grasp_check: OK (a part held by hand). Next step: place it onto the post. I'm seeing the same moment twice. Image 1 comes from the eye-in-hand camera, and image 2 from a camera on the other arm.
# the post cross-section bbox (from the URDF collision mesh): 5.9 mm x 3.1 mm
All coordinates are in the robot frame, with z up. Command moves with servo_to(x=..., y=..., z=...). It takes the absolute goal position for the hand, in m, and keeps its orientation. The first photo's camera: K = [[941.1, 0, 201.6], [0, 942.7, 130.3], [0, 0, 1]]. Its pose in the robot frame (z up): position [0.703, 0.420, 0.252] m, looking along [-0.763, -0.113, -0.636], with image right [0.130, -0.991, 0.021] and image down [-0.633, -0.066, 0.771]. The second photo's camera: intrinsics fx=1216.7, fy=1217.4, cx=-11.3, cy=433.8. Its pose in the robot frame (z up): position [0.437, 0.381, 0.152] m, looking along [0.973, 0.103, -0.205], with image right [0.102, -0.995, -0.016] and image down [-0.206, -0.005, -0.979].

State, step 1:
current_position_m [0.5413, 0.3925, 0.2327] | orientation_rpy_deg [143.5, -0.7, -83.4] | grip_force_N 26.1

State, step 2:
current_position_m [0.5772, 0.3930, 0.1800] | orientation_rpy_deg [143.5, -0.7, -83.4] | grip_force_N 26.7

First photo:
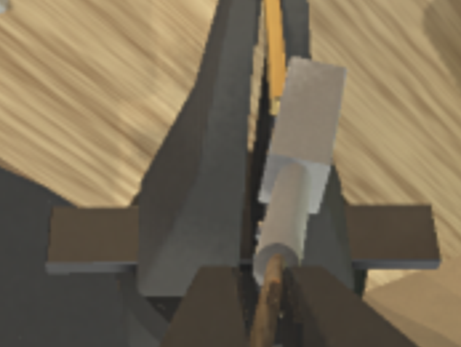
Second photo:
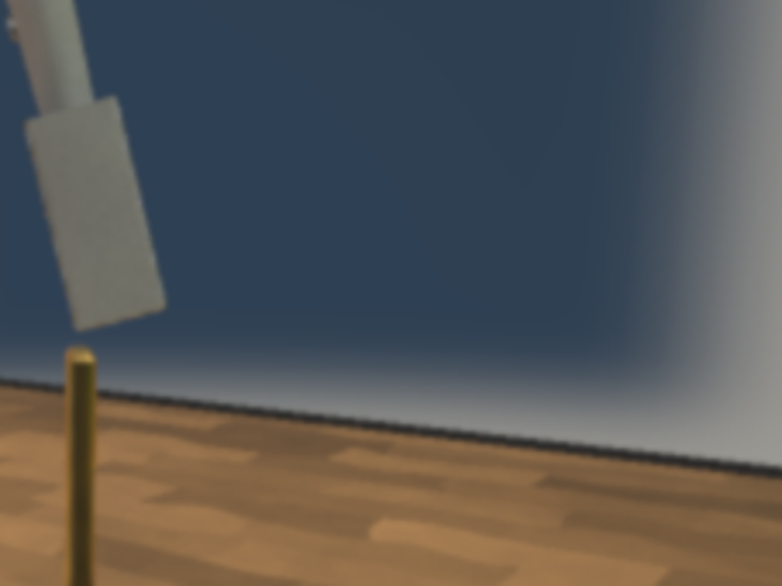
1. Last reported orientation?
[143.5, -0.7, -83.4]
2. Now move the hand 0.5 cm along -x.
servo_to(x=0.5722, y=0.3930, z=0.1800)
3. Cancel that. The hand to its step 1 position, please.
servo_to(x=0.5413, y=0.3925, z=0.2327)
